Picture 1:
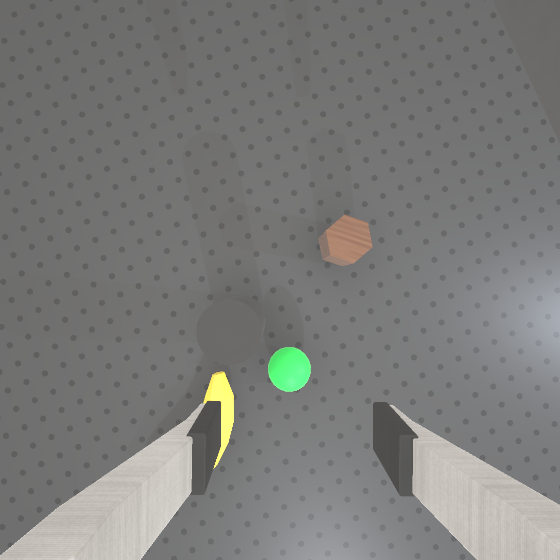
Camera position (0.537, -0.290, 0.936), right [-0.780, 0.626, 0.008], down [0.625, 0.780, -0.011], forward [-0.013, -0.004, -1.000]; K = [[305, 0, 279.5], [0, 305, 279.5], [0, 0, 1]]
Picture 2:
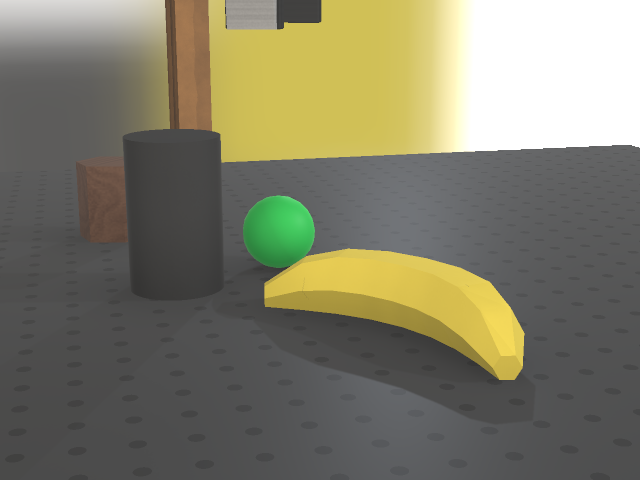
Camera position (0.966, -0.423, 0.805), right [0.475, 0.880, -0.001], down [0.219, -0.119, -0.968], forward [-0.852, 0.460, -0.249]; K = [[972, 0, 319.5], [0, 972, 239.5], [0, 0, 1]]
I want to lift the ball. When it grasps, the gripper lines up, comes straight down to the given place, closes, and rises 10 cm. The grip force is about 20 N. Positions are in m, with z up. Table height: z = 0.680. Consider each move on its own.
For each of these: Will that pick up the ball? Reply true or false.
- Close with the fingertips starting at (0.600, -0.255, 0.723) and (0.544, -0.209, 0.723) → false
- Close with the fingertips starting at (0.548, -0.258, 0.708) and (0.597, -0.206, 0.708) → false
